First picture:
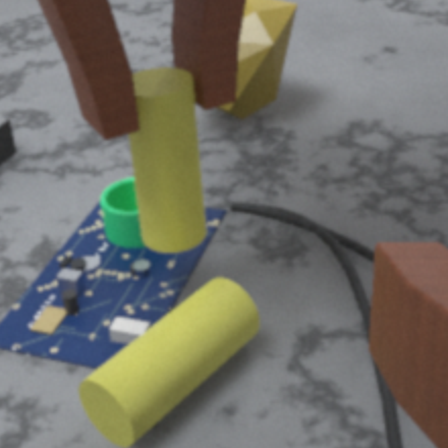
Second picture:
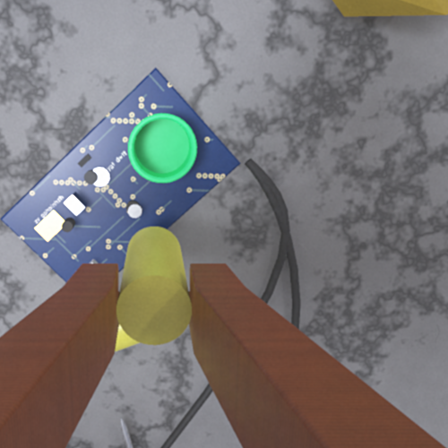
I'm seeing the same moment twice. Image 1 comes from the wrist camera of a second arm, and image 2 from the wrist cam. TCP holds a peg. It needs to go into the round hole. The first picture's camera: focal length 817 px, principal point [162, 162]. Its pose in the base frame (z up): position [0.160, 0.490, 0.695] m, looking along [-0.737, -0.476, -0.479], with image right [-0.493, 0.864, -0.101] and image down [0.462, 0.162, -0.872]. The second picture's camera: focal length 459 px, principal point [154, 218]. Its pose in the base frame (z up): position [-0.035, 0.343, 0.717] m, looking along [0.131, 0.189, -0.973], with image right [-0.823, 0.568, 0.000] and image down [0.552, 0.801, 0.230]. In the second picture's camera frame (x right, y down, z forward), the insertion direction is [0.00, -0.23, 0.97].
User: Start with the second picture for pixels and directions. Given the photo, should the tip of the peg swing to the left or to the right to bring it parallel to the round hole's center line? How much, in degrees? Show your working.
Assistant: Tip at [154, 252]
30 mm back along its center line: [154, 283]
If it were straight, that would be at [154, 283]
The difference has a component of 0.0 px to the left
At about 3.48 px/mm, that's 0.0 / 3.48 = 0.0 mm
Its rear end leans asin(0.0 / 30) = 0° that way
=> 0°

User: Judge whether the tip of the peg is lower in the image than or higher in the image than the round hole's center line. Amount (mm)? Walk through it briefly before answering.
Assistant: Tip at [154, 252], round hole at [162, 148]
Gap along the axis ≈ 5.3 mm
Pushed straight in, it lands at [154, 248]
Its miss has a component of 99.0 px toward the bottom of the picture
Scale that way ≈ 2.78 px/mm
Offset = 99.0 / 2.78 = 35.6 mm
=> 35.6 mm lower

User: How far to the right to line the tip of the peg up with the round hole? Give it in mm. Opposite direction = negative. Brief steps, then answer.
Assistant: Tip at [154, 252], round hole at [162, 148]
Gap along the axis ≈ 5.3 mm
Pushed straight in, it lands at [154, 248]
Its miss has a component of 8.2 px to the left
Scale that way ≈ 2.83 px/mm
Offset = 8.2 / 2.83 = 2.9 mm
=> +2.9

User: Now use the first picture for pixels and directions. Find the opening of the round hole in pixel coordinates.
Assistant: [135, 194]

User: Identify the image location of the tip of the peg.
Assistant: [174, 233]

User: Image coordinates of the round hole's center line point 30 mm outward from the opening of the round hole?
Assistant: [124, 112]

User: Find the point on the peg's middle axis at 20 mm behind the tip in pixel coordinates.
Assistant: [167, 174]

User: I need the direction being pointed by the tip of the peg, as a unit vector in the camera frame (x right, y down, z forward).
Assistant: [0.10, 0.87, 0.48]

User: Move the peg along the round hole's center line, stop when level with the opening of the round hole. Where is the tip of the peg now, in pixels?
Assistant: [175, 248]
